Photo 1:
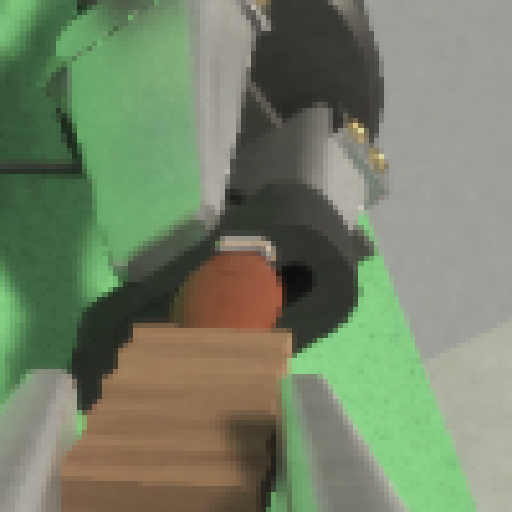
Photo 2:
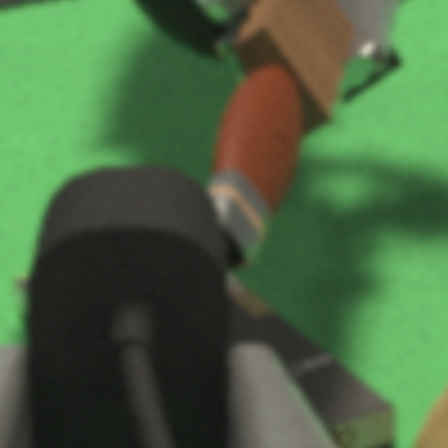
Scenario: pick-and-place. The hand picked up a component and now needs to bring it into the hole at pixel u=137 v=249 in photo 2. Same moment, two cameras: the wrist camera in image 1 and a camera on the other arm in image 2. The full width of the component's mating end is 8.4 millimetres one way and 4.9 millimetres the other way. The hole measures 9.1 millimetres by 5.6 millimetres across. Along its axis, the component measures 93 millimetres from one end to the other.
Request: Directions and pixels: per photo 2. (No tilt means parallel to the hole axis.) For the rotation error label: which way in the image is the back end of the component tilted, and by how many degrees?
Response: Right, 11.6°
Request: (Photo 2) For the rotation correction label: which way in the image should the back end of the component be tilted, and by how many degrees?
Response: Left, 11.6°
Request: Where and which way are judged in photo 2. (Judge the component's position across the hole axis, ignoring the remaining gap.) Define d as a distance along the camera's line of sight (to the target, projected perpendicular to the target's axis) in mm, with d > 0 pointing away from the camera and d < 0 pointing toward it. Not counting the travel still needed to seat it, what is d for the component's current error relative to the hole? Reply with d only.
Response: 1
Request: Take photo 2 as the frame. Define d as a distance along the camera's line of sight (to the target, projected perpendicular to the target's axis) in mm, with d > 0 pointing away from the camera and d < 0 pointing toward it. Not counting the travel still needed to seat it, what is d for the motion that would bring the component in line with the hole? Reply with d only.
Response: -1
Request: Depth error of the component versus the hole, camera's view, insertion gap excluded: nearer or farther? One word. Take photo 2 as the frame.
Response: farther
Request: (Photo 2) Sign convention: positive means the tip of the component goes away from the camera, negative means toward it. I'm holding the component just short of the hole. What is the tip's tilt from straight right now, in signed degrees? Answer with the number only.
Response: 3.0
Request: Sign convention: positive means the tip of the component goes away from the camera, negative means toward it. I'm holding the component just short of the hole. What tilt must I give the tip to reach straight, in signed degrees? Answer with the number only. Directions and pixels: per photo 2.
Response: -3.0
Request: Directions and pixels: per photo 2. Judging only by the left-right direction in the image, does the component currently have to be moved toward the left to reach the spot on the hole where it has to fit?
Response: Yes
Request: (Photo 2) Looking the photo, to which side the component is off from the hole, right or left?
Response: Right
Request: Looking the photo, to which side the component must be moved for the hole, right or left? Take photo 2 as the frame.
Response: Left
